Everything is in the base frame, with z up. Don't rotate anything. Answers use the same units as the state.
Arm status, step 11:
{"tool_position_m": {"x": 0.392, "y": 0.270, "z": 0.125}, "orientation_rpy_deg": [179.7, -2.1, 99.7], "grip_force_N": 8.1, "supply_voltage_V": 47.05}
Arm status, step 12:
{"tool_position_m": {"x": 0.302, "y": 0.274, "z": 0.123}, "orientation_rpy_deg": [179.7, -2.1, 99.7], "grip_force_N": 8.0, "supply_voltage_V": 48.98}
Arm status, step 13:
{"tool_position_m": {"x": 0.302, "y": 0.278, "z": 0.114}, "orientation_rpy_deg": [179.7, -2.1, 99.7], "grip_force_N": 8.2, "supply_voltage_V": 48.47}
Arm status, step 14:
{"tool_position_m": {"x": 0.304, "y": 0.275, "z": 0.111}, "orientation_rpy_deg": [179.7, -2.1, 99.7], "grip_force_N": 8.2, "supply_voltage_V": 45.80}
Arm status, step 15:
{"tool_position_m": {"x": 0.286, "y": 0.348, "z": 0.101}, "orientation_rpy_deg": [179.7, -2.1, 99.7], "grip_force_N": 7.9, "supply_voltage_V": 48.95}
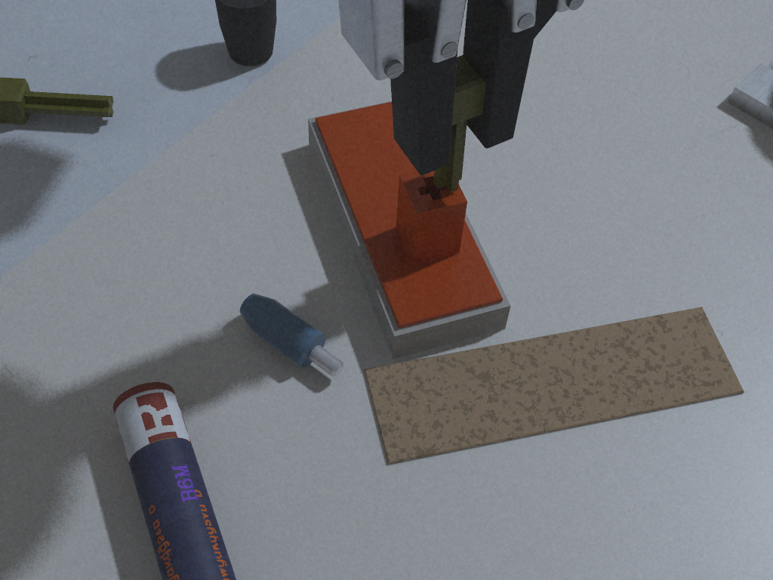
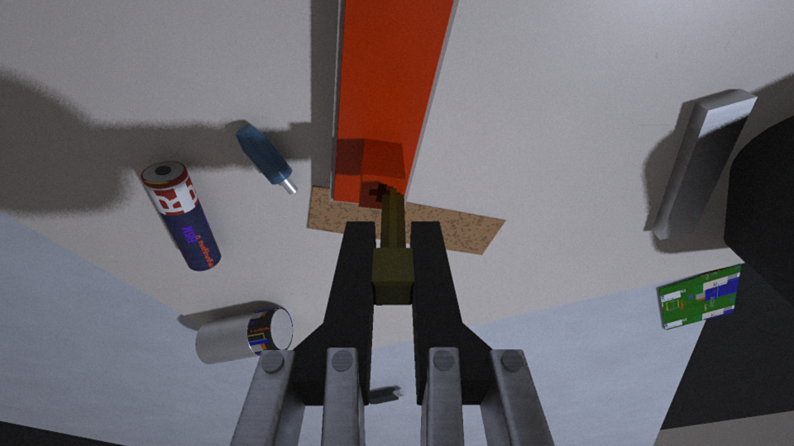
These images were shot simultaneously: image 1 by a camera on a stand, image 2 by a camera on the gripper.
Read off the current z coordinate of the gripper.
0.101
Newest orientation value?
[179.7, -2.1, 99.7]
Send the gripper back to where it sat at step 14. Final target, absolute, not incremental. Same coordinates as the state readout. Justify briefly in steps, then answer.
Now at {"x": 0.286, "y": 0.348, "z": 0.101}
Move by {"x": 0.018, "y": -0.073, "z": 0.010}
x: 0.286 + 0.018 = 0.304
y: 0.348 - 0.073 = 0.275
z: 0.101 + 0.010 = 0.111
Final answer: {"x": 0.304, "y": 0.275, "z": 0.111}
